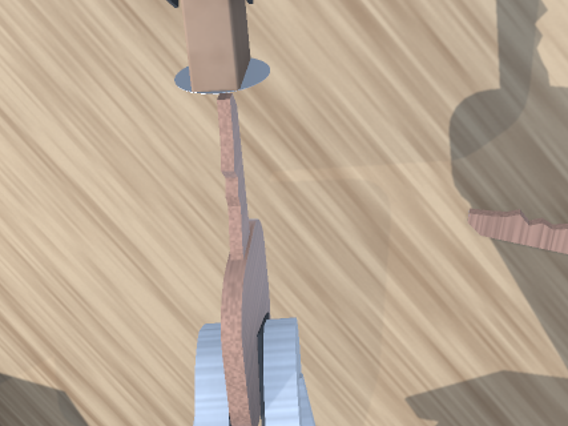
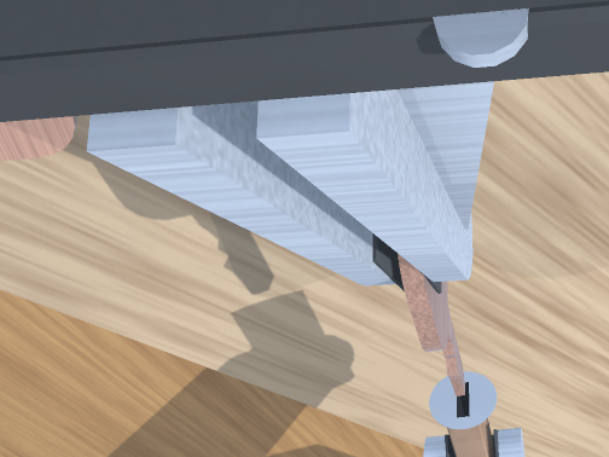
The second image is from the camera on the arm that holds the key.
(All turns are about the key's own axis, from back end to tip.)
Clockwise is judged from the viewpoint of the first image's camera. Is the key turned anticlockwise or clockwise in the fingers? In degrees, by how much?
clockwise, 4.2 deg
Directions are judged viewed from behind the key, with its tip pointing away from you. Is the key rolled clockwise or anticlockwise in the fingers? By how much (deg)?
anticlockwise, 4.2 deg
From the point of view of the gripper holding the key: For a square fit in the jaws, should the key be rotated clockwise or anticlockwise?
clockwise
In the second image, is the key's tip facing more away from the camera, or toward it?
away
